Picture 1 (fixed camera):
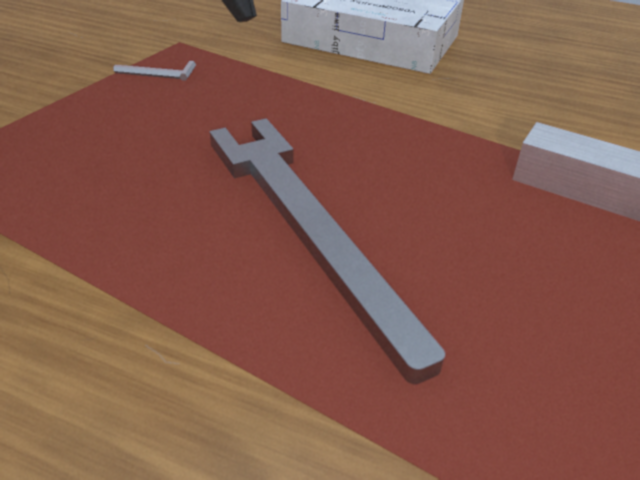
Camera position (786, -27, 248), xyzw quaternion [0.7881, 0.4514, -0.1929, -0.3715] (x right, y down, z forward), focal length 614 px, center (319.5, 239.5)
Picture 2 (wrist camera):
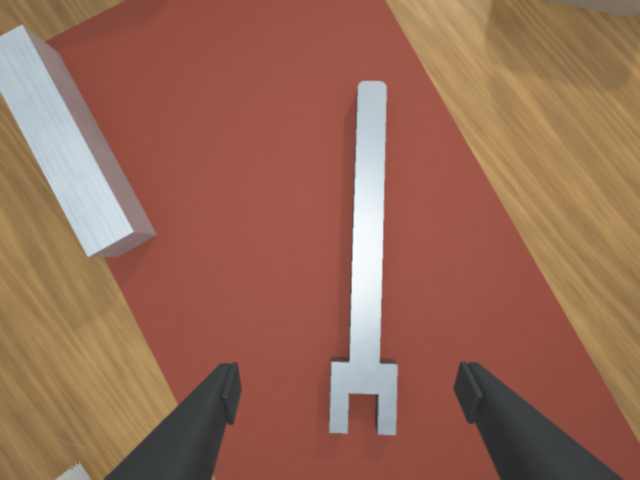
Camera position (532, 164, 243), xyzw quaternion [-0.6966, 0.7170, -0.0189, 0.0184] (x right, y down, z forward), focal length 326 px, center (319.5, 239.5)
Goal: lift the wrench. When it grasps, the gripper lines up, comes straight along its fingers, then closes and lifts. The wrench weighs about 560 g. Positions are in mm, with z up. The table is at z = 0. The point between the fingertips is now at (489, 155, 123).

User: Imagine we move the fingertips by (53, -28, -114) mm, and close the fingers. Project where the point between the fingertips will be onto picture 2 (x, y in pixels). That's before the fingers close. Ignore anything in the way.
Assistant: (370, 241)

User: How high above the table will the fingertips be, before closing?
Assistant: 9 mm

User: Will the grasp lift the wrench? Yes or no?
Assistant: Yes

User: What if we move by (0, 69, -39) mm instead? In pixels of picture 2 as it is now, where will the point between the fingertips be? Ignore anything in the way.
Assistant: (197, 349)

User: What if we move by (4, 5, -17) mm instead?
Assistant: (332, 351)

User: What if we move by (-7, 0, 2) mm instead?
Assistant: (349, 396)

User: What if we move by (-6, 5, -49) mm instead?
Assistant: (330, 352)
